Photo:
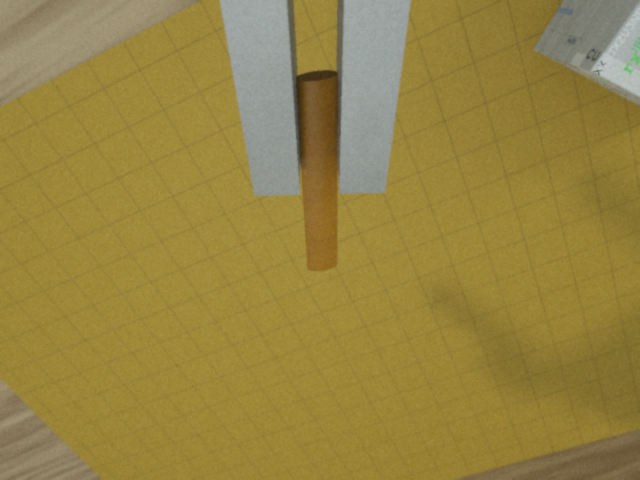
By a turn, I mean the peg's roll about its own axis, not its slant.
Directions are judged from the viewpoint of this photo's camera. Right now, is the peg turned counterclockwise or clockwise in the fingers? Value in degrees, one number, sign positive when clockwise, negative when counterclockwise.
-12
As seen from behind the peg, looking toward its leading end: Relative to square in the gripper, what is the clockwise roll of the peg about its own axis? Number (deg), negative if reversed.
-12
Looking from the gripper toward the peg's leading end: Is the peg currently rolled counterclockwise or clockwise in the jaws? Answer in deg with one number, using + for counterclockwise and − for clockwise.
12
